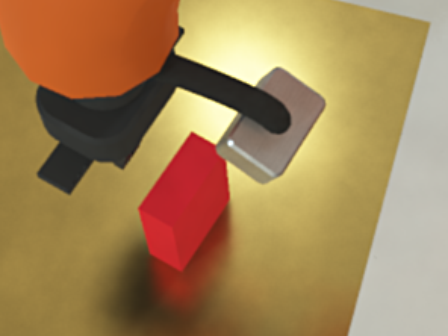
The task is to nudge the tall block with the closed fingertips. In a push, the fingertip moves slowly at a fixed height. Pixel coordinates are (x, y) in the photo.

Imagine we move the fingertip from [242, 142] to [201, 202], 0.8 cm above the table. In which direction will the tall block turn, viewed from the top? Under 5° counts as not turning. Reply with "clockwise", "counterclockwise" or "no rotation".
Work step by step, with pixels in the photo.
In the photo, it goes mostly down.
The center of mass is at [186, 203]. Projected to the push's height, it's at [189, 220].
The push's line passes through the center of mass.
Pushing down, through the center of mass, slides it with almost no turn.
Answer: no rotation
